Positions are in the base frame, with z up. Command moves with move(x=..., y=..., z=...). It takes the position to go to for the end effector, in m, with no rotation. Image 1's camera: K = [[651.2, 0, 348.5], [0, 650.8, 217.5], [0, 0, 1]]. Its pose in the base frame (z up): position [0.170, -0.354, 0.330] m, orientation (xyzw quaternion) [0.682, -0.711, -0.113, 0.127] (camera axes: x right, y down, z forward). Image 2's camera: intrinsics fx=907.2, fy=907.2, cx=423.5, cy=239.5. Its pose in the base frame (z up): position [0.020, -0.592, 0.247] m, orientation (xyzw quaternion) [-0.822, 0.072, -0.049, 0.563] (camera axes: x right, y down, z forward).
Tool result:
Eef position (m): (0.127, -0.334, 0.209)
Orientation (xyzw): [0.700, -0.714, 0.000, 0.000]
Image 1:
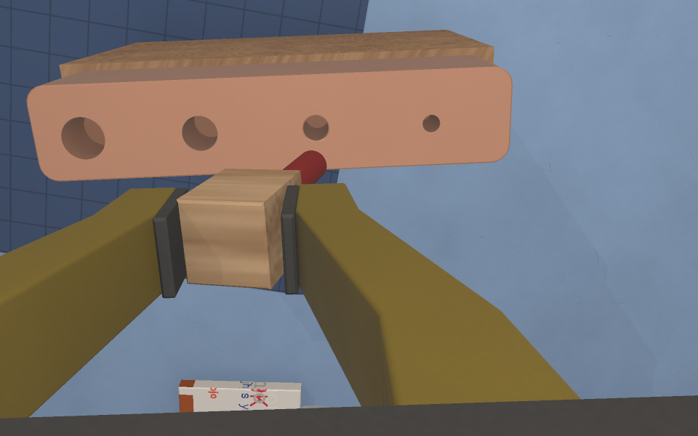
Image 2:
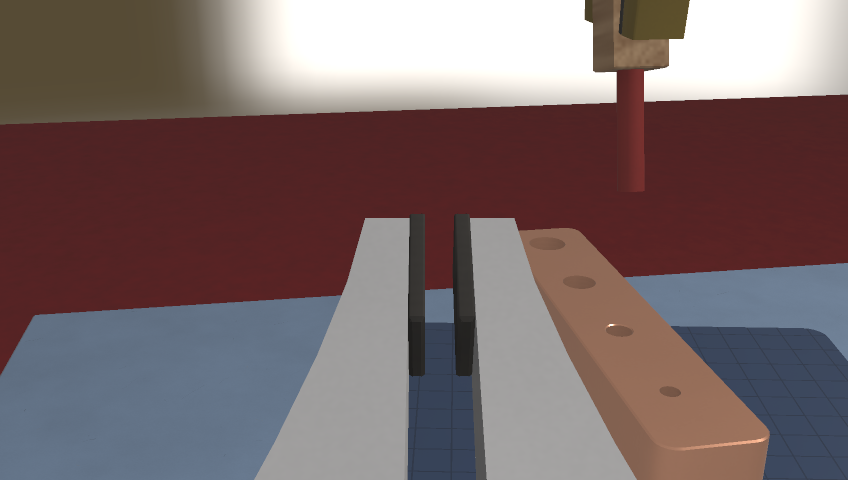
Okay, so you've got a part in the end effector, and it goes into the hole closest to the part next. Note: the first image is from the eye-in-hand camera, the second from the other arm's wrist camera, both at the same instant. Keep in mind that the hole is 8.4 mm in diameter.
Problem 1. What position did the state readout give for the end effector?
(0.127, -0.334, 0.209)

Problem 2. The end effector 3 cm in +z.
move(x=0.127, y=-0.334, z=0.239)
